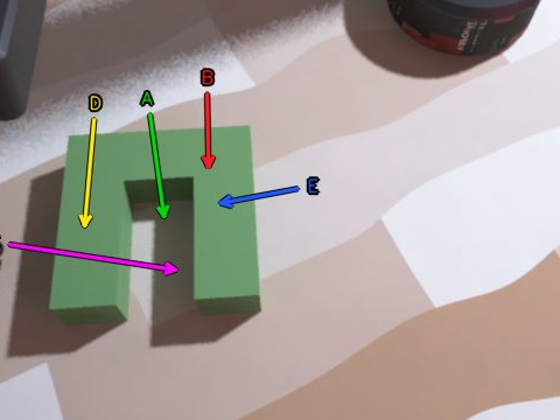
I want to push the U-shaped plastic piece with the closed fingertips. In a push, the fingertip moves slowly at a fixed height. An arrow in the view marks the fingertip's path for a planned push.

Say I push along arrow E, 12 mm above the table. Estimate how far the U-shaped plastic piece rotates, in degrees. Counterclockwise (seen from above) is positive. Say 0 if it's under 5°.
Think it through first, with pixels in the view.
The push goes from (297, 188) to (221, 203).
In the view, it goes mostly left.
The center of mass is at (162, 211).
The push's line passes through the center of mass.
Pushing left, through the center of mass, slides it with almost no turn.
Answer: 0
